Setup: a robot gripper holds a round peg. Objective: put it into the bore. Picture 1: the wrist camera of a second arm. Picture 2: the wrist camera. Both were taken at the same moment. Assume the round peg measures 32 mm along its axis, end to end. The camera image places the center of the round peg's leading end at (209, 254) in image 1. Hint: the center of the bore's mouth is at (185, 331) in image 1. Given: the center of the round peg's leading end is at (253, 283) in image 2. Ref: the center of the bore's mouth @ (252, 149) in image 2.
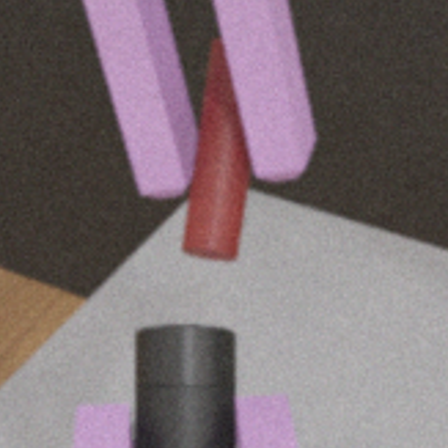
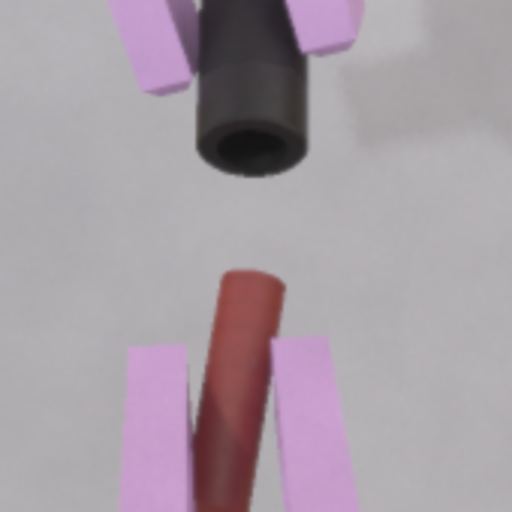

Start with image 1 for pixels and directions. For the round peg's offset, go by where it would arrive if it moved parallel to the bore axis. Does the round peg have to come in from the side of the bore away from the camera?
Yes
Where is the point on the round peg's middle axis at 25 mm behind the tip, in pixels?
(233, 91)
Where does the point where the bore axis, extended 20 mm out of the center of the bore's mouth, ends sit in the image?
(185, 190)
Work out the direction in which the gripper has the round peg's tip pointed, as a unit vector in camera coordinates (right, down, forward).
[-0.15, 0.99, -0.02]
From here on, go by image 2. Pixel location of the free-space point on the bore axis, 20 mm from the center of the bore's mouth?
(249, 292)
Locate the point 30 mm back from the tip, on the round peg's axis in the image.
(216, 501)
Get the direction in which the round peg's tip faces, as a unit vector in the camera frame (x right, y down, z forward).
[0.15, -0.95, 0.29]
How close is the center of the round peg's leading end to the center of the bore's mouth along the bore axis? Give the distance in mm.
13.1 mm
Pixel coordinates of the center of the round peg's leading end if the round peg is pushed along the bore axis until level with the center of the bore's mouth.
(254, 195)
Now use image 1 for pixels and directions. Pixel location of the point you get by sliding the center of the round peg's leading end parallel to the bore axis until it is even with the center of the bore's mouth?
(209, 341)
